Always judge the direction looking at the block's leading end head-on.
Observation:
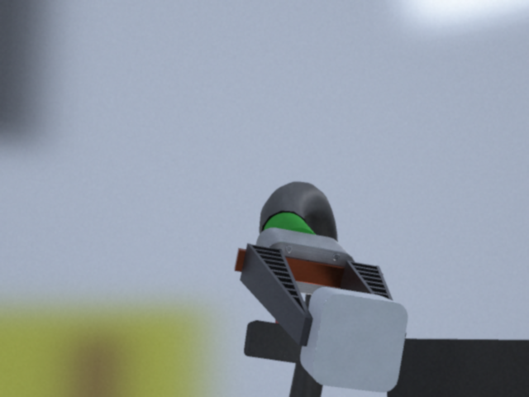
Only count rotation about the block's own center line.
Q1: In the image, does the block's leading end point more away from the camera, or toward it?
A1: Toward
